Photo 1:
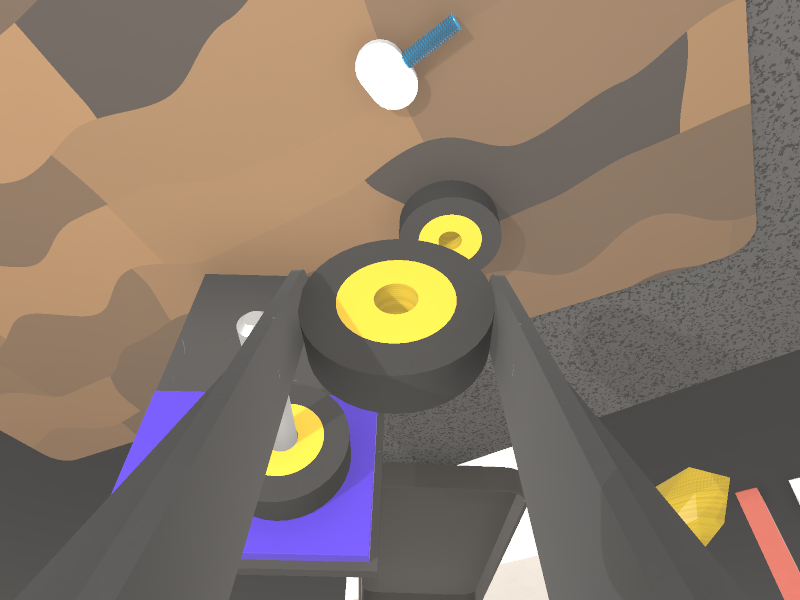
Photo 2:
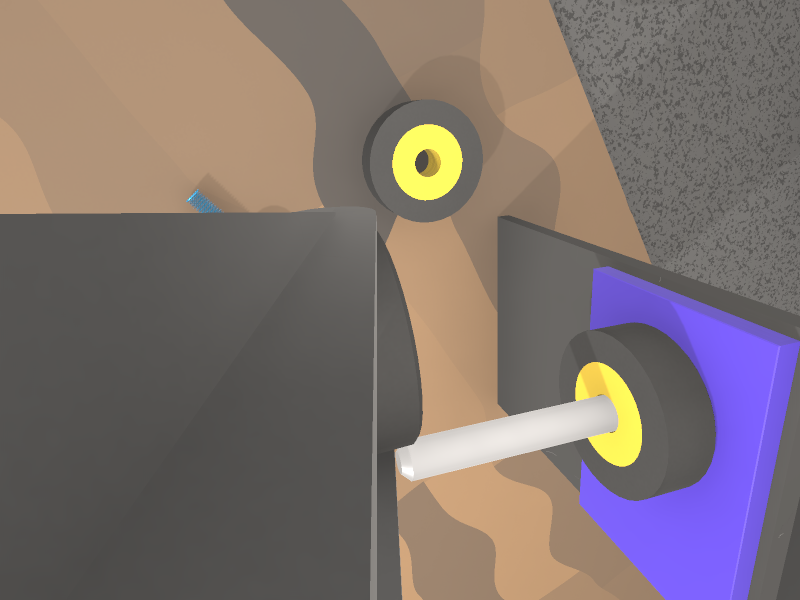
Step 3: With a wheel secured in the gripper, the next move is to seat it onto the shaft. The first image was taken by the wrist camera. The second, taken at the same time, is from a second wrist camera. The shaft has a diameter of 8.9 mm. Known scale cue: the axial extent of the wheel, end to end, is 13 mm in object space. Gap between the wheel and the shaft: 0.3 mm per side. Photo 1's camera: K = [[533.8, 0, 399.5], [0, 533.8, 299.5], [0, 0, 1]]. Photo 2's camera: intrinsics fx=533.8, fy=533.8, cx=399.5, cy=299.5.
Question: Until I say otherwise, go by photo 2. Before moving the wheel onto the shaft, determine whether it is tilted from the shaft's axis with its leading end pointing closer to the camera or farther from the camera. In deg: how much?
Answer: 2° closer
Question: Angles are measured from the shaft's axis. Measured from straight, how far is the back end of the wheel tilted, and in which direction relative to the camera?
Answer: 2°, away from the camera
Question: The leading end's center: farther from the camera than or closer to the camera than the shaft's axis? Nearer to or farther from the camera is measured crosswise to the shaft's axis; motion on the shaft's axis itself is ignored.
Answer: closer
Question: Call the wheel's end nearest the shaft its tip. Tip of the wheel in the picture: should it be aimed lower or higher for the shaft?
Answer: lower
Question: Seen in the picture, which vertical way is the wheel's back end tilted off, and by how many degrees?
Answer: Down, 2°
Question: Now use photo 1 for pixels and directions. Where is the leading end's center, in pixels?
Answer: (398, 339)
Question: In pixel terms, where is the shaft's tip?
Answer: (253, 318)
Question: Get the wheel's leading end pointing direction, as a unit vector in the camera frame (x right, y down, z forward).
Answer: [0.03, 0.72, 0.69]
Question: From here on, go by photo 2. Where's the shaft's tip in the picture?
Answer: (398, 462)
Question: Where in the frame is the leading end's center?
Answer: (387, 331)
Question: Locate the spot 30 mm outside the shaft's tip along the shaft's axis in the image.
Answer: (259, 495)
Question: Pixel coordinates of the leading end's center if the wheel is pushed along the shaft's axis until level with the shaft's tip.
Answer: (398, 329)
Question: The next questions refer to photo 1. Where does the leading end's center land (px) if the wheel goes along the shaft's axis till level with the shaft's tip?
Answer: (397, 345)
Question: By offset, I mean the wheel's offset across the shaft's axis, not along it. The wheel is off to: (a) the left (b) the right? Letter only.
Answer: b
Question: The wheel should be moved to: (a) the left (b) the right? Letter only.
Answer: a
